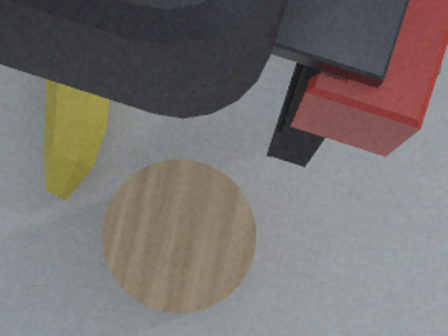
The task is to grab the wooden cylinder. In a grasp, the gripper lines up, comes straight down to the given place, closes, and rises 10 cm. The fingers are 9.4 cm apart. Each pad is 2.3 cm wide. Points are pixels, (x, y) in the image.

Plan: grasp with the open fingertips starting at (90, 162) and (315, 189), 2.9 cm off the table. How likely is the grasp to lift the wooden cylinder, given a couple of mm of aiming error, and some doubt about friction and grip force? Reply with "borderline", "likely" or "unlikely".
borderline
